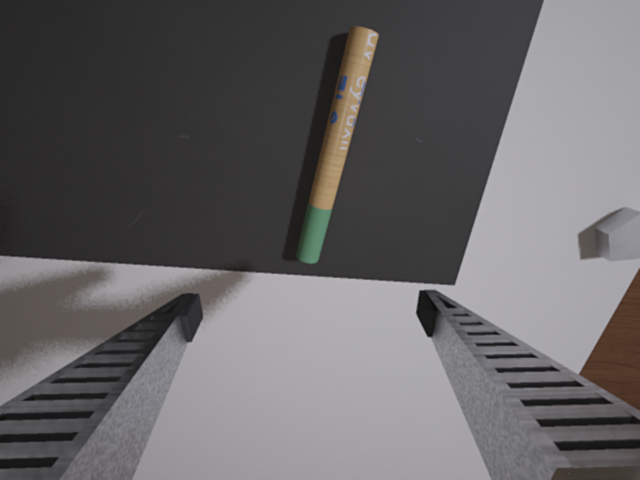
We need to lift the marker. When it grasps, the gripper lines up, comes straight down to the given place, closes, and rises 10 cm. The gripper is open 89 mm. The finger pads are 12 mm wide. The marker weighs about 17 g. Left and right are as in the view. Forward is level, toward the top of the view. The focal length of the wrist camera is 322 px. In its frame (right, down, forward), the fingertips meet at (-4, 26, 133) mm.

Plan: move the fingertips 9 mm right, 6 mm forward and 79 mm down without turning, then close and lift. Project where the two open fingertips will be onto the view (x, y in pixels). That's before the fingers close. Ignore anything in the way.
(252, 221) and (393, 220)

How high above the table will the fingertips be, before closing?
21 mm

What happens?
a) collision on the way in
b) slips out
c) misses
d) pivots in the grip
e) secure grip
c

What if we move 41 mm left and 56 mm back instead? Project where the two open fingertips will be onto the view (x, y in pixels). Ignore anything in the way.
(132, 403) and (319, 398)

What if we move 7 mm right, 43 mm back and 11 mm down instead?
(236, 363) and (413, 359)

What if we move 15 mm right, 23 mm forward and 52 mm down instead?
(253, 209) and (420, 208)

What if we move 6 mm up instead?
(197, 314) and (421, 310)
